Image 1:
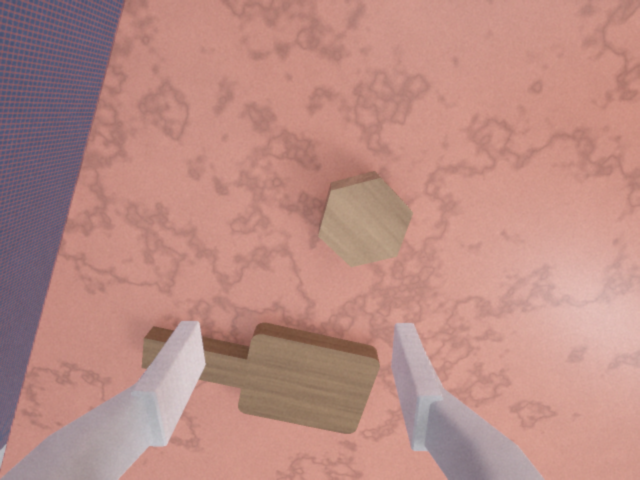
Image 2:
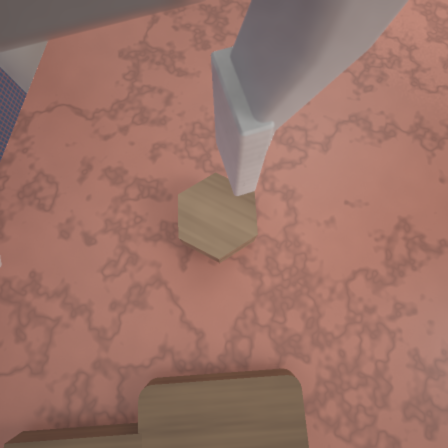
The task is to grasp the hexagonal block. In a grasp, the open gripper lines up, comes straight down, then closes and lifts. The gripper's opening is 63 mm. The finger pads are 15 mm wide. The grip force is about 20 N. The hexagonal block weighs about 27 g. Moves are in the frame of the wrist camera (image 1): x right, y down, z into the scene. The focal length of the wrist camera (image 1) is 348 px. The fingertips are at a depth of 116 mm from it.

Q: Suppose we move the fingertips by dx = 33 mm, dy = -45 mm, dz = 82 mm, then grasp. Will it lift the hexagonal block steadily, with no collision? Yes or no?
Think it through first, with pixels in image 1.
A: Open fingertips: (309, 222) and (420, 222)
Their height above the table: 19 mm
Way in: clear.
The fingers overlap it by 4 mm from their tips.
Width at the pads: 52 mm
Once gripped, the pads press on it head-on.
Weight: about 27 g
Center of mass: (363, 218), 0 mm horizontally from the middle of where it's gripped
The pads can hold that.
Answer: Yes
